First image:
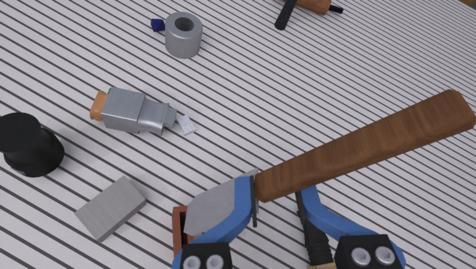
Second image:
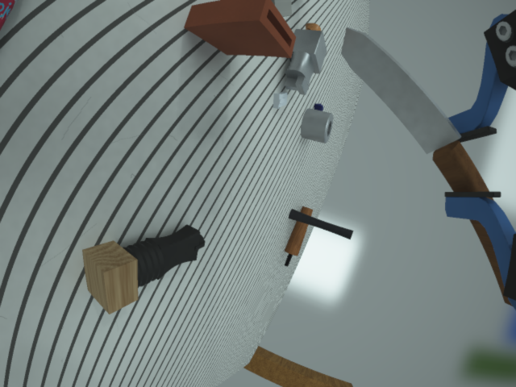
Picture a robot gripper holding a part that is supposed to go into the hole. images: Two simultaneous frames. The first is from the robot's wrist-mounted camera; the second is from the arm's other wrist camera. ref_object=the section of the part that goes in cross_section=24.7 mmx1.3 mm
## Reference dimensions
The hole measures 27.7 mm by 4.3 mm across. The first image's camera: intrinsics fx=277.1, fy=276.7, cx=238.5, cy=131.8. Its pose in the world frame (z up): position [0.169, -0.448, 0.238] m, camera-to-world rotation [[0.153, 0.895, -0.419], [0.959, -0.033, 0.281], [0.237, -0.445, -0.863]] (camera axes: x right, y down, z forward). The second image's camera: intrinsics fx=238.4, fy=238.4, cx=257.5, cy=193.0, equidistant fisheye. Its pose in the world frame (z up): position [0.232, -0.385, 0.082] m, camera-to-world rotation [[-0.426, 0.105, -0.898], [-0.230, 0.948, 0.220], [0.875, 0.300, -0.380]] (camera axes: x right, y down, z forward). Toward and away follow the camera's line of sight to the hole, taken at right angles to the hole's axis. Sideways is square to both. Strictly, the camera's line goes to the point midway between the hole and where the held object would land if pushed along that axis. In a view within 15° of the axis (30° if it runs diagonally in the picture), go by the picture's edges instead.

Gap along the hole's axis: 26.1 mm

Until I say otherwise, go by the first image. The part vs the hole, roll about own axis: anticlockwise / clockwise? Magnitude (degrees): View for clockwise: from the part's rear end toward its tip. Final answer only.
18° clockwise

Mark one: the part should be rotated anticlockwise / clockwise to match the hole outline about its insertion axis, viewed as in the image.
anticlockwise

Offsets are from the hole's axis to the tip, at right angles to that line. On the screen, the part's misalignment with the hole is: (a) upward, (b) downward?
(a) upward

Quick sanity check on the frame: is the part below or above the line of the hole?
Above
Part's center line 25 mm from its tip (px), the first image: [214, 206]
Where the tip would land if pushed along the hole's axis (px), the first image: [183, 224]
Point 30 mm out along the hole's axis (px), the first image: [187, 225]
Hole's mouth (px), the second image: [280, 29]
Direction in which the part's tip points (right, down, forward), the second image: [-0.61, -0.78, 0.16]
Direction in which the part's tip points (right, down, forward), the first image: [-0.73, 0.42, 0.54]
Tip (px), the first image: [186, 218]
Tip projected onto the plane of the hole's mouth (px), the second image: [284, 35]
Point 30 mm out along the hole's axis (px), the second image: [352, 36]
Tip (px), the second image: [343, 41]

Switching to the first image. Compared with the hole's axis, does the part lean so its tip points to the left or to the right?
Left

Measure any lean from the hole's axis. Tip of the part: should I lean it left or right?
Right.

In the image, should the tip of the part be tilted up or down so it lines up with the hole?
up

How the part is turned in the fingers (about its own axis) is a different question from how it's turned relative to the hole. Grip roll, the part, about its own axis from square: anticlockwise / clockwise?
Clockwise
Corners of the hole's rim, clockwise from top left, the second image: [269, 8], [291, 40], [290, 47], [266, 17]
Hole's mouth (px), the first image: [183, 232]
